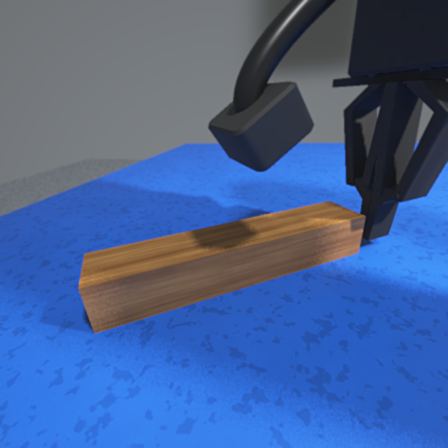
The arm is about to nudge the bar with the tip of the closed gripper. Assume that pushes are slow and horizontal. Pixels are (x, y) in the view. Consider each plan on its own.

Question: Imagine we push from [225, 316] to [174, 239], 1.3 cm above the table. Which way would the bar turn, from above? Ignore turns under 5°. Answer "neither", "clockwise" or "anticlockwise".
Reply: clockwise

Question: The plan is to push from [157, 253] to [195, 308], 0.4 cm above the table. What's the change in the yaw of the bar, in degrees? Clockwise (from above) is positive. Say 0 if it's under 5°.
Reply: -34

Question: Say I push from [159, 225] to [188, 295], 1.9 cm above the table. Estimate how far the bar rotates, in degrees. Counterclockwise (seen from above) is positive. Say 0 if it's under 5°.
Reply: 33

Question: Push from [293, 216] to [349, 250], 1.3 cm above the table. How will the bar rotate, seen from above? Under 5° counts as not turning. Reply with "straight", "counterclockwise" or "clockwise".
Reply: clockwise

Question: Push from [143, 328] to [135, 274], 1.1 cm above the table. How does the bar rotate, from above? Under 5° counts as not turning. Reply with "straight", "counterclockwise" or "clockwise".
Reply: clockwise
